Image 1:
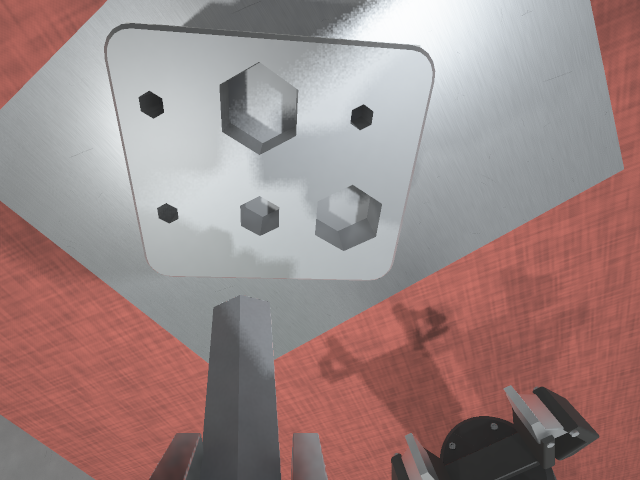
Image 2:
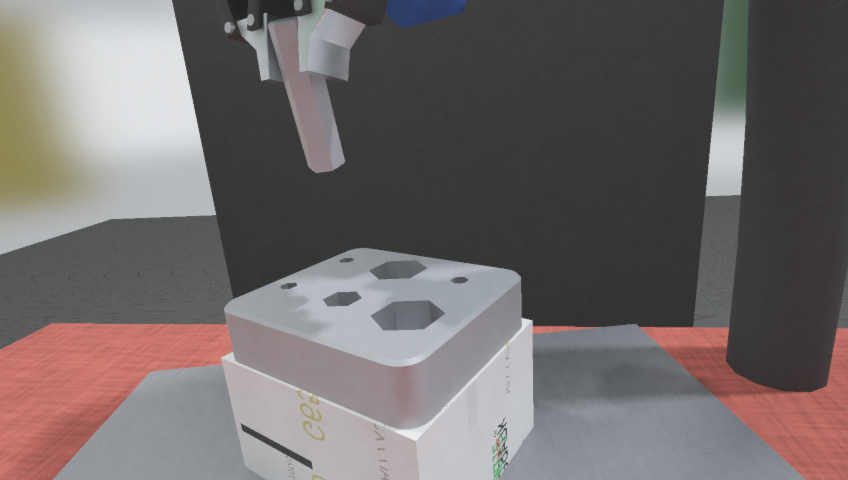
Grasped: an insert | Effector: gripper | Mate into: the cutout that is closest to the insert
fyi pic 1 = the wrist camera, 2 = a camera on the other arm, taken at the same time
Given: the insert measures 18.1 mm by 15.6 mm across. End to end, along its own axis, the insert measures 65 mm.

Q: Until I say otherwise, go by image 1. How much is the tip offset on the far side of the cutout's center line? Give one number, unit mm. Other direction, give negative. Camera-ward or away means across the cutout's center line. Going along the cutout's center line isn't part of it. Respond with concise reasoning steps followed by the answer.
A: Image 1: tip at (243, 310), cutout at (259, 216)
Image 2: tip at (327, 166), cutout at (342, 298)
Let g be the gap along the axis, d the offset away from image 1's camera, and s the offset to the right in image 1
s ≈ -0.3 mm
In image 1 it looks 27.9 mm out along the axis: 0.43 g + 0.9 d = 27.9
In image 2 it looks 63.8 mm out along the axis: 0.92 g - 0.21 d - 0.32 s = 63.8
Solving: g = 68.8 mm, d = -1.9 mm
So: -1.9
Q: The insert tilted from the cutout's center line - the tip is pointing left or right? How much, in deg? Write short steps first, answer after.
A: Tip at (243, 310)
30 mm back along its center line: (243, 421)
If it were straight, that would be at (227, 404)
The difference has a component of 18.2 px right
At about 4.57 px/mm, that's 18.2 / 4.57 = 4.0 mm
Its back end leans asin(4.0 / 30) = 8° that way, so its tip points left
So: left, 8°
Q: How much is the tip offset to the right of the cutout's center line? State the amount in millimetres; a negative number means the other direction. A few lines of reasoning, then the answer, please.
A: Tip at (243, 310), cutout at (259, 216)
Gap along the axis ≈ 68.5 mm
Pushed straight in, it lands at (259, 213)
Its miss has a component of 0.6 px left
Scale that way ≈ 2.13 px/mm
Offset = 0.6 / 2.13 = 0.3 mm
So: -0.3
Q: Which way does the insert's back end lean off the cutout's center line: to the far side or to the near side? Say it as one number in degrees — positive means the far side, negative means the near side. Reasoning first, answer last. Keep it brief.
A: If it were straight, the insert would be seen about 41° from end-on
It's seen about 55° from end-on
Its back end leans 55 - 41 = 14° to the far side, so its tip points to the near side
So: 14
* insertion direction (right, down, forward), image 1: [-0.06, -0.49, 0.87]
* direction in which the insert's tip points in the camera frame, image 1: [-0.13, -0.69, 0.71]
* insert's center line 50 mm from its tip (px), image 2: (298, 57)
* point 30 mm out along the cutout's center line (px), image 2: (334, 243)
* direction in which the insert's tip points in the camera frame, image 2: [0.14, 0.84, 0.52]
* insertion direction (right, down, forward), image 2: [0.08, 0.96, 0.28]
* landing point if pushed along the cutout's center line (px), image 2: (344, 297)
